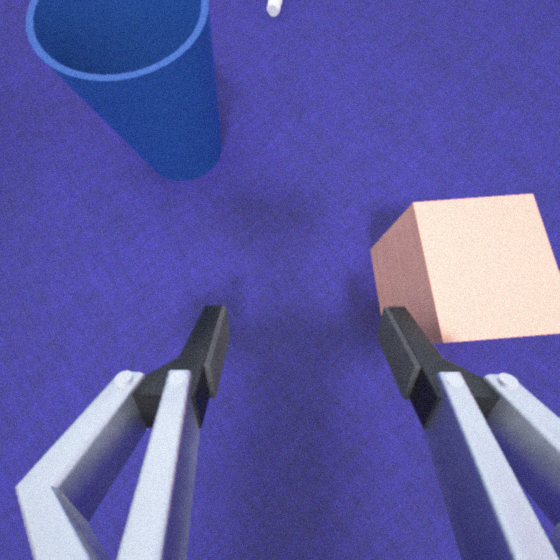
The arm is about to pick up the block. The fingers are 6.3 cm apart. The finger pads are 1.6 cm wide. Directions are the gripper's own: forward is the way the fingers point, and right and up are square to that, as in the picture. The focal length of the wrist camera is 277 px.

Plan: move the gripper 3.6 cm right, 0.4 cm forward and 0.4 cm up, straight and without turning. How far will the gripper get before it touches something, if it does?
About 1.2 cm

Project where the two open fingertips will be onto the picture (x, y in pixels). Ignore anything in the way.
(314, 306) and (463, 307)

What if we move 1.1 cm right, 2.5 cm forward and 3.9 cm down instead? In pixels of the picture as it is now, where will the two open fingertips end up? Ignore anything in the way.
(261, 345) and (372, 346)
